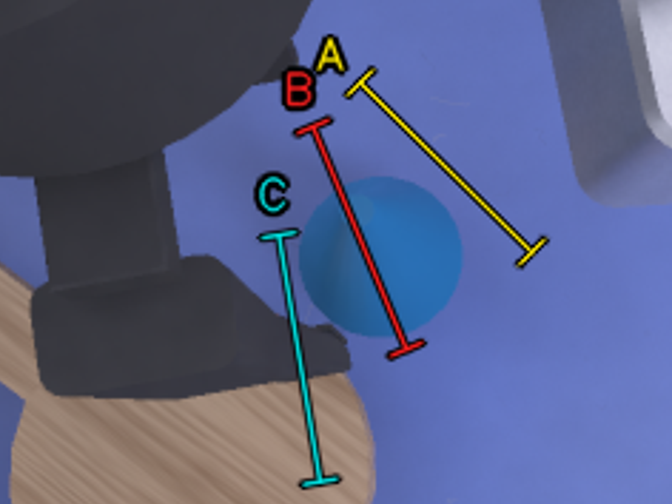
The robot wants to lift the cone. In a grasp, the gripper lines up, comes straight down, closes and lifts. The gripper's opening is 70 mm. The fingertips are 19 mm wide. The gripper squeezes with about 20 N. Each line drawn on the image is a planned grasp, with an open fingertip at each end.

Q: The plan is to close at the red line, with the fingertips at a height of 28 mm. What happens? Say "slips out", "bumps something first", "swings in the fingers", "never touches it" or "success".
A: success
